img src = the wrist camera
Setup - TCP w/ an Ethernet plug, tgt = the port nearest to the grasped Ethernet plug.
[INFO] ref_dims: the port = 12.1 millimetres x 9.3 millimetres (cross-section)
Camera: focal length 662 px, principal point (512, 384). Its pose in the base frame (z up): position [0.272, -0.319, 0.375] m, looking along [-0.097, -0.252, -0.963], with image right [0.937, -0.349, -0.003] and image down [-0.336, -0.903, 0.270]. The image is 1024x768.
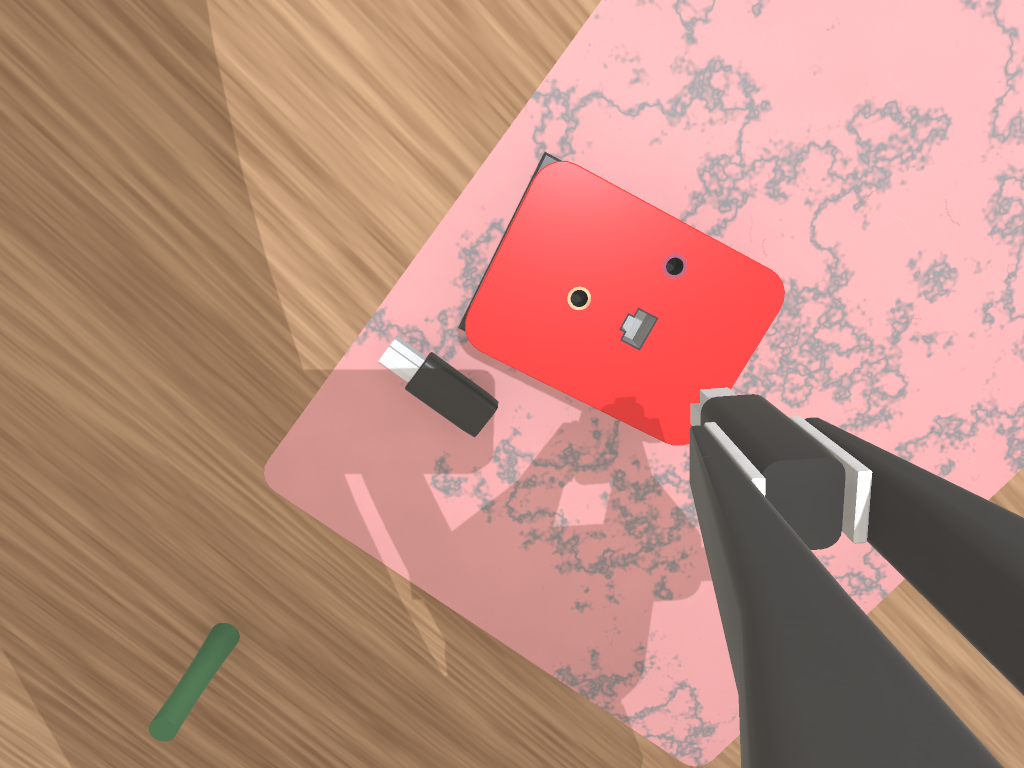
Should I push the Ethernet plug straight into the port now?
Not yet. Turn the Ethernet plug 31 degrees clockwise, as seen from its back end. Move the Ethernet plug 2.5 mm left and 3.5 mm up in the image. Then push it straight in.
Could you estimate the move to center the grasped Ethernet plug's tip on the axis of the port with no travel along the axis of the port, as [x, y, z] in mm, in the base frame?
[-1.1, 4.2, 0.0]
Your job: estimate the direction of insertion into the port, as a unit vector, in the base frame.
[0.00, 0.00, -1.00]
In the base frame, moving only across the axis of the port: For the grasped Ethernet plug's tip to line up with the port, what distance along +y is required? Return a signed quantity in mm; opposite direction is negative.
4.2
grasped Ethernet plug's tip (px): (713, 411)
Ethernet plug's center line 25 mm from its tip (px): (749, 449)
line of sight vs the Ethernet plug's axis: 24 degrees
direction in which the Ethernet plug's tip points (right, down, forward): [0.00, -0.27, 0.96]
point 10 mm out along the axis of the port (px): (644, 334)
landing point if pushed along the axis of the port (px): (645, 338)
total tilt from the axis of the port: 0 degrees
